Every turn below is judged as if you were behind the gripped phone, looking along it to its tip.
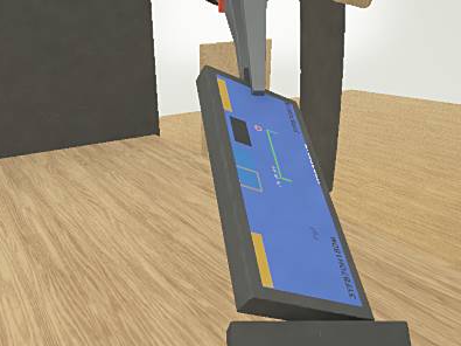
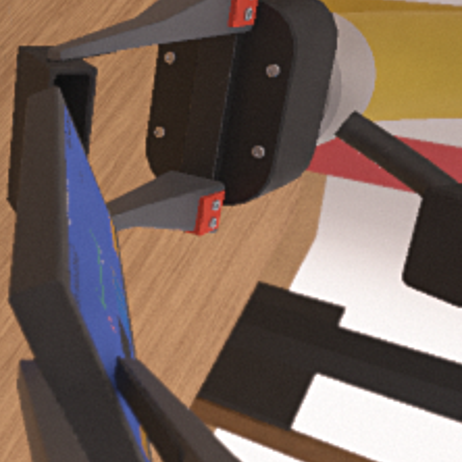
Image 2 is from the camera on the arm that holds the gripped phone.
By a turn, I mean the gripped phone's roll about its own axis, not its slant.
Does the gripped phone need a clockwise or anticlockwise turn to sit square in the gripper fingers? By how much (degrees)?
27 deg clockwise
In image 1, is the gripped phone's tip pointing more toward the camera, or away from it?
Toward
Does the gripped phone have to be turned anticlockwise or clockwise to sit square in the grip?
Clockwise
